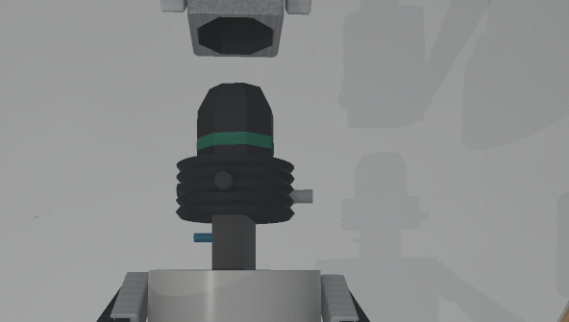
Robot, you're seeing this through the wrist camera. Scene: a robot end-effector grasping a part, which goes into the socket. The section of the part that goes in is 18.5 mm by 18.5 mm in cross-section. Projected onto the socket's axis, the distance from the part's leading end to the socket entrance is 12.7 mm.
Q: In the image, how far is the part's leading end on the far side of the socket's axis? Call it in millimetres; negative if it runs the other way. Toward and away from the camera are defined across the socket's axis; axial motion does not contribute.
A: 4
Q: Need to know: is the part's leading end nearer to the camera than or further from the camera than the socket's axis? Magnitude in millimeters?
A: 4 mm further
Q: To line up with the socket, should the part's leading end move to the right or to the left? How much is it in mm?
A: 0 mm
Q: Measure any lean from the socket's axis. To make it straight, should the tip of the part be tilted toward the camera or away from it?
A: The tip should be tilted 4° away from the camera.
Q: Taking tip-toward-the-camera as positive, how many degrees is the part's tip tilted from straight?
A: 4 degrees
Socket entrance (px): [235, 37]
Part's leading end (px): [236, 91]
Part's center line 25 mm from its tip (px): [235, 187]
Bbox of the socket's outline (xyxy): [197, 17, 274, 54]
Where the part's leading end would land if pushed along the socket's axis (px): [236, 45]
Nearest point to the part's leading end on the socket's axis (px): [234, 84]
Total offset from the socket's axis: 4 mm
